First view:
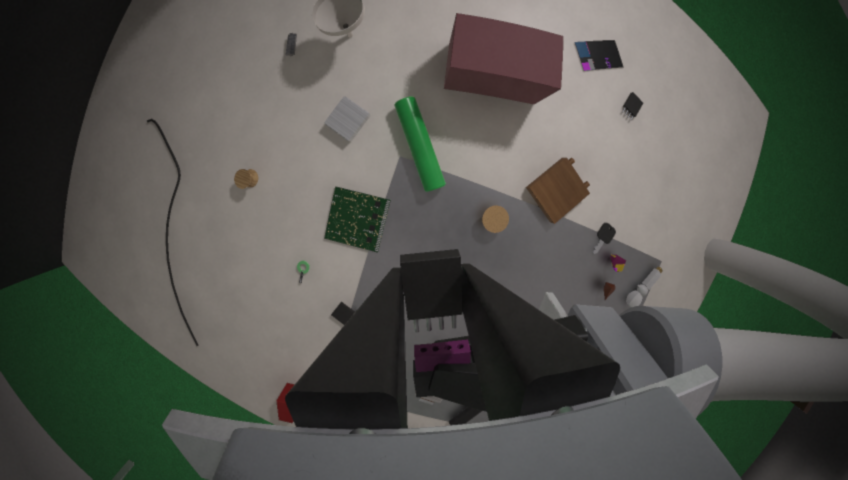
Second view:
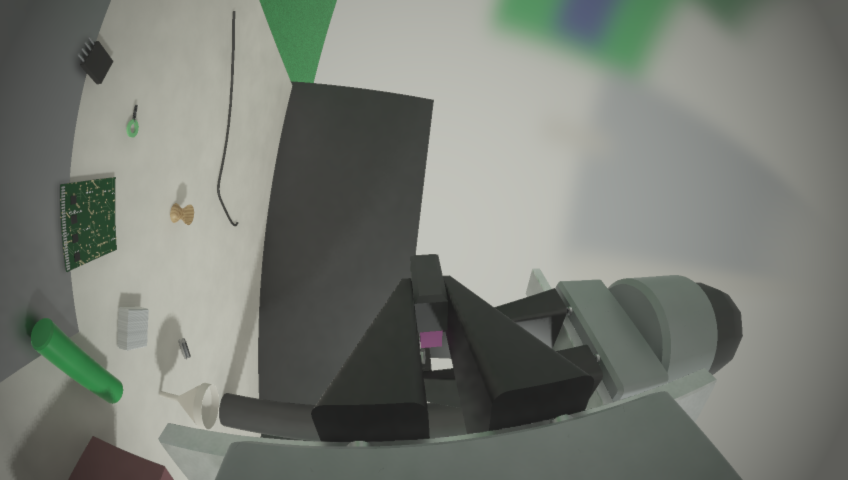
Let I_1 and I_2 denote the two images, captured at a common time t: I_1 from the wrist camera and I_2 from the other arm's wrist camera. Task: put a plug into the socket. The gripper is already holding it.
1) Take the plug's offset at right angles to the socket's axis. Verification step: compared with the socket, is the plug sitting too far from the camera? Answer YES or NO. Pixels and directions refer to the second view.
YES

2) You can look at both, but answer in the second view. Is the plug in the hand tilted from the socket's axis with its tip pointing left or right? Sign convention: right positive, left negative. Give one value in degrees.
-1

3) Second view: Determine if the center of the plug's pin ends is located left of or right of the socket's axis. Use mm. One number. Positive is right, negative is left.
-2.9

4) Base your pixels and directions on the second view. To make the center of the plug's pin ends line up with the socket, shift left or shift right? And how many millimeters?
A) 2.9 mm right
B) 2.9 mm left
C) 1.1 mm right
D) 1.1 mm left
A
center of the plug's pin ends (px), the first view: (435, 329)
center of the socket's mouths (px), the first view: (441, 347)
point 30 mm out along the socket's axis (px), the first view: (437, 287)
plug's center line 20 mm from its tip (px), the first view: (432, 288)
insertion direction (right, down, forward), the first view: [0.08, 0.91, 0.41]
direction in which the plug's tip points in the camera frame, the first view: [0.08, 0.90, 0.43]
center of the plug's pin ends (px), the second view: (421, 336)
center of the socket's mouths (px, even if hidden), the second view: (428, 325)
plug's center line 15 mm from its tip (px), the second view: (423, 357)
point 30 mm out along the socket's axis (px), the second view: (429, 368)
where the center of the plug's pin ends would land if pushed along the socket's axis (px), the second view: (421, 322)
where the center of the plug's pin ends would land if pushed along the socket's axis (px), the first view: (436, 343)
